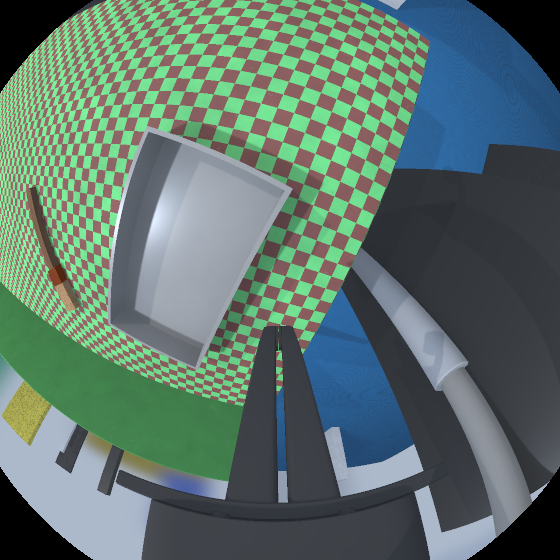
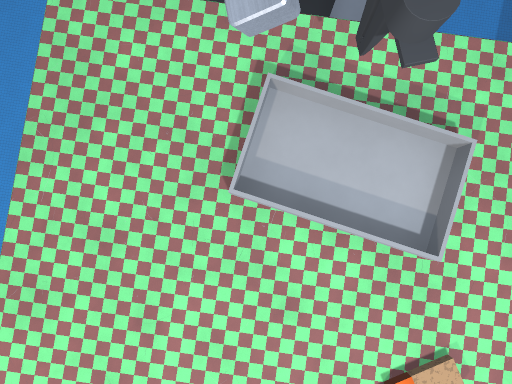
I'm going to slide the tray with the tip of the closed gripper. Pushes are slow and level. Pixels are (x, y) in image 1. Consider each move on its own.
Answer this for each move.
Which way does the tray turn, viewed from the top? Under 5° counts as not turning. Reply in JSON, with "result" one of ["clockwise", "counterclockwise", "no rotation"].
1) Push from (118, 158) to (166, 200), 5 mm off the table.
{"result": "clockwise"}
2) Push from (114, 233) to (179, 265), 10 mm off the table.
{"result": "no rotation"}
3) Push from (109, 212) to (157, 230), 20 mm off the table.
{"result": "clockwise"}
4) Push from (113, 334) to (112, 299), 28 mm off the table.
{"result": "clockwise"}
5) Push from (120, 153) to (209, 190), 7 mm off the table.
{"result": "clockwise"}
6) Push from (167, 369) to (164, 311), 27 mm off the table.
{"result": "no rotation"}
